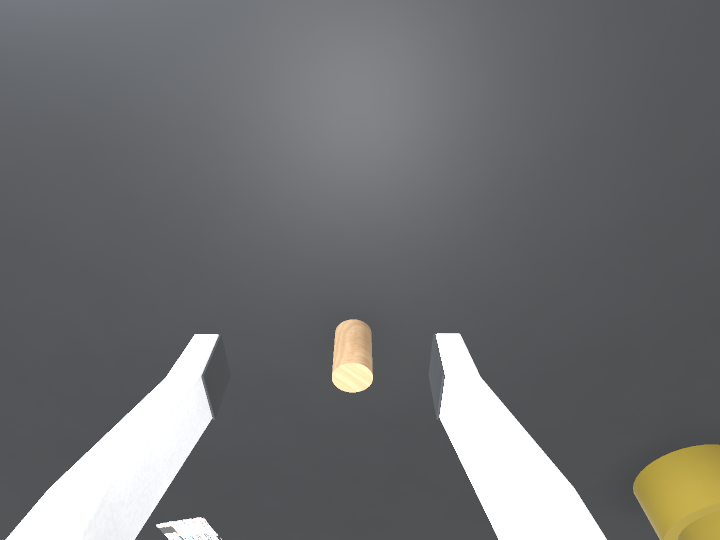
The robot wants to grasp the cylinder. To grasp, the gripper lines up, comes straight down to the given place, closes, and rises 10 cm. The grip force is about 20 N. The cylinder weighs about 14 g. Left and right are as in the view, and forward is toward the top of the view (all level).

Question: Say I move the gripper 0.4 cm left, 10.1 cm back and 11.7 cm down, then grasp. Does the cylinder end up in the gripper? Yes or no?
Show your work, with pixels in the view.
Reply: Open fingertips: (291, 345) and (386, 345)
Their height above the table: 2.3 cm
Way in: clear.
The fingers overlap it by 2.0 cm from their tips.
Width at the pads: 2.5 cm
Once gripped, the pads press on it about 5° from head-on.
Weight: about 14 g
Center of mass: (352, 354), 0.8 cm horizontally from the middle of where it's gripped
The pads can hold that.
Answer: Yes

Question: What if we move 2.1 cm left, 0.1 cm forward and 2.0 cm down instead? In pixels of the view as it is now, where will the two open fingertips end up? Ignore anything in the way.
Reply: (181, 312) and (363, 312)

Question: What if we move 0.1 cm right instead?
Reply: (228, 354) and (432, 354)
